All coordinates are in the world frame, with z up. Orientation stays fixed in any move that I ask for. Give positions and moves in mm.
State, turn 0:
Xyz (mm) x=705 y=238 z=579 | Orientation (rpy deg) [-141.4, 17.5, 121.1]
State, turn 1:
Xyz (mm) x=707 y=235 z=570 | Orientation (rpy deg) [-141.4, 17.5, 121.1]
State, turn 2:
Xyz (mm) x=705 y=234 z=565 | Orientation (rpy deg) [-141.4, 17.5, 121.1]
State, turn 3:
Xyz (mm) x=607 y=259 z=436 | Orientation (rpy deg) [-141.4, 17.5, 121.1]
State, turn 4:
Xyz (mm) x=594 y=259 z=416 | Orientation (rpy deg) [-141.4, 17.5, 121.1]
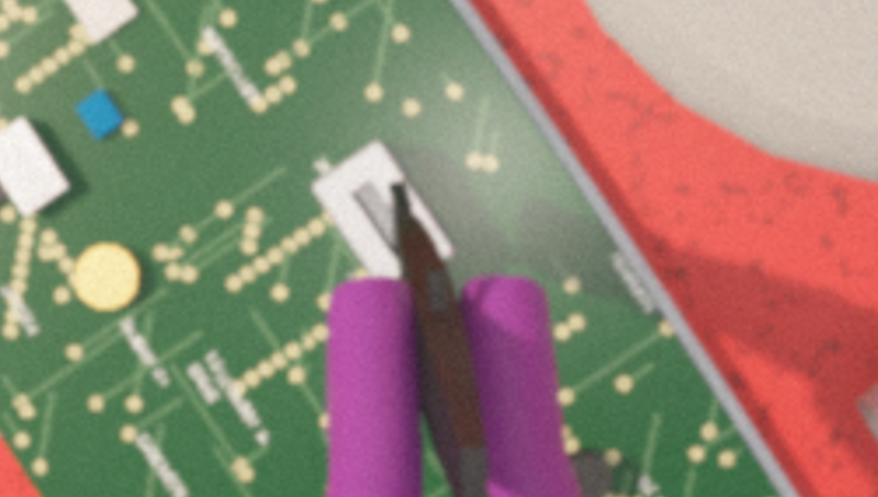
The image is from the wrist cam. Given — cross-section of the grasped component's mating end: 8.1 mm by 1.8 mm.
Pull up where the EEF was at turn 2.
x=705 y=234 z=565

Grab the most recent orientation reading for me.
[-141.4, 17.5, 121.1]
